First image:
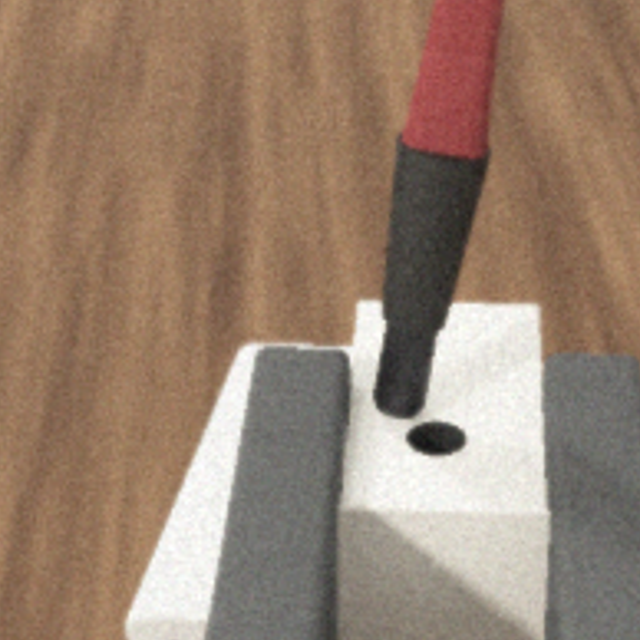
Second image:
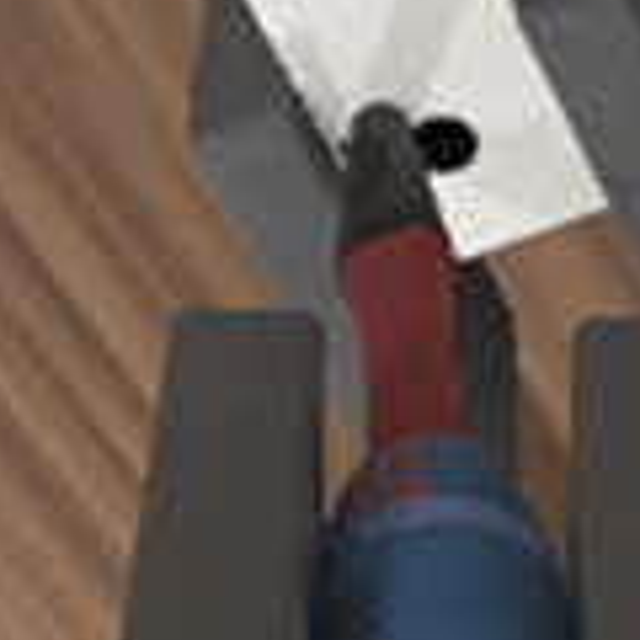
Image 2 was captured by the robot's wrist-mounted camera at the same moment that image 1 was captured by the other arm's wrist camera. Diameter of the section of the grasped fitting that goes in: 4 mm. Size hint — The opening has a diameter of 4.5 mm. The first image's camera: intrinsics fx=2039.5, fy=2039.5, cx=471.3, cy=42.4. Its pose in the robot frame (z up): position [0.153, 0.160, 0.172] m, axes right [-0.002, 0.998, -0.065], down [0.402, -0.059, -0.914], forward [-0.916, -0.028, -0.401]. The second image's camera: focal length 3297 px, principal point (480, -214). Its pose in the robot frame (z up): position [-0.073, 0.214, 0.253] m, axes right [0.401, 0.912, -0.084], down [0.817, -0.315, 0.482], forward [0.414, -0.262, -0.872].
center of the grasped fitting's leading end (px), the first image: (397, 409)
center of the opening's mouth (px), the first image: (436, 438)
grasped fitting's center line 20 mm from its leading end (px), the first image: (442, 156)
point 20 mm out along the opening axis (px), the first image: (441, 194)
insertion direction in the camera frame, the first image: [-0.03, 0.92, 0.40]
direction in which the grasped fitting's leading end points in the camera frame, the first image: [-0.17, 0.95, 0.26]
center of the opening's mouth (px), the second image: (443, 144)
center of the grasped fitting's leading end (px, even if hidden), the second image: (379, 127)
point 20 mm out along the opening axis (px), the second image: (438, 337)
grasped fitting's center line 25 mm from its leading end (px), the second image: (400, 299)
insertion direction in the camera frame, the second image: [0.00, -0.45, 0.89]
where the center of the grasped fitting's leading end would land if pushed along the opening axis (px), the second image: (380, 122)
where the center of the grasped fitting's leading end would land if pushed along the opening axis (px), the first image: (397, 414)

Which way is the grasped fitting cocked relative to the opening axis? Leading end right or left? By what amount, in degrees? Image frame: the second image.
4.0° left

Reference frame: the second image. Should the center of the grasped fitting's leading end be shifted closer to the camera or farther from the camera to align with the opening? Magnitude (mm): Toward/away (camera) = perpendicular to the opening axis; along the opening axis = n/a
1.4 mm farther

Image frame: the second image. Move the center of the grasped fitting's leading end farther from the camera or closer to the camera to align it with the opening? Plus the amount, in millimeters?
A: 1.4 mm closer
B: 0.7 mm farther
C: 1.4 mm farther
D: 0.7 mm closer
C

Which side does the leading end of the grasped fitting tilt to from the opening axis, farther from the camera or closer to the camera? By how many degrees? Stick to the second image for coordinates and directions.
10.8° farther

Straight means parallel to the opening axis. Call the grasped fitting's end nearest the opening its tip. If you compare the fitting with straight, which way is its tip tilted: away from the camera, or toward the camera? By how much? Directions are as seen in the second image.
Away from the camera, 10.8 degrees
